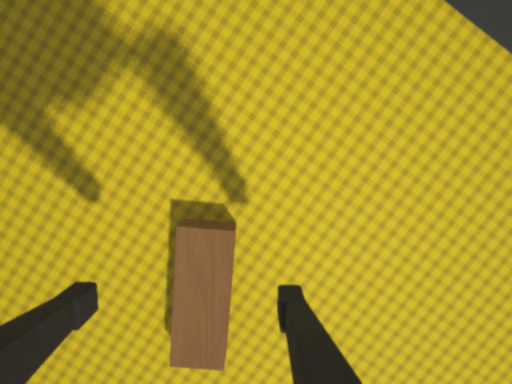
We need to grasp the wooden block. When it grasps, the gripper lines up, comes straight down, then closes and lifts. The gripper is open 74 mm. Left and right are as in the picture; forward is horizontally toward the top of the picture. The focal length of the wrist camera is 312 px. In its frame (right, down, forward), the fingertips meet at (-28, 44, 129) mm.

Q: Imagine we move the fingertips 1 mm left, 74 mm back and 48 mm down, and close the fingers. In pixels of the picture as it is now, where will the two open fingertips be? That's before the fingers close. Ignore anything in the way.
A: (144, 376) and (268, 377)

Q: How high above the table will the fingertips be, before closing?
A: 13 mm

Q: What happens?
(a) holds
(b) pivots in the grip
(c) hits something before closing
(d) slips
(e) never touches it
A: e

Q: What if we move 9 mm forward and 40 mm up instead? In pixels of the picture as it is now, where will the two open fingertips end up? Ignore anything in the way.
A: (25, 330) and (287, 334)
